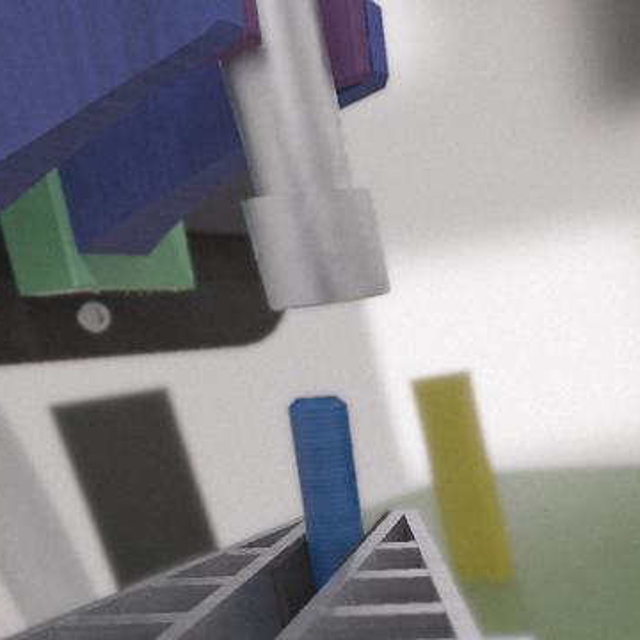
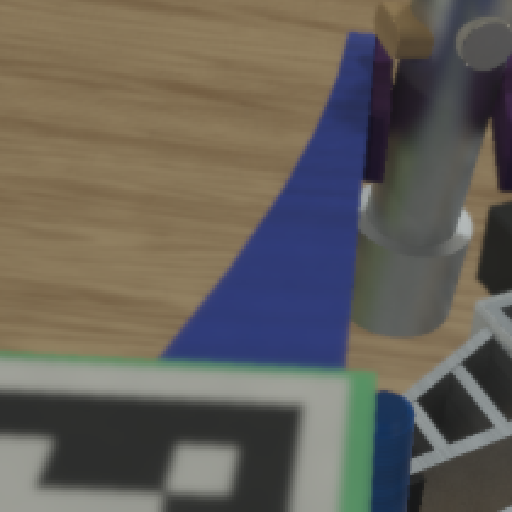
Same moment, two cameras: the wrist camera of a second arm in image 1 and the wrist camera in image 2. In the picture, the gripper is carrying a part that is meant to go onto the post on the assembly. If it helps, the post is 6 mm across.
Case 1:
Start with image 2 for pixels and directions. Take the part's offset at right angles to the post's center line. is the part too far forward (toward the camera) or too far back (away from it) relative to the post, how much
too far back, 4.2 mm
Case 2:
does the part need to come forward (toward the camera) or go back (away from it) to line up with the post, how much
forward, 4.2 mm
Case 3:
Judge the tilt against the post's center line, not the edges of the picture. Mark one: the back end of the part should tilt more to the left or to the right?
left
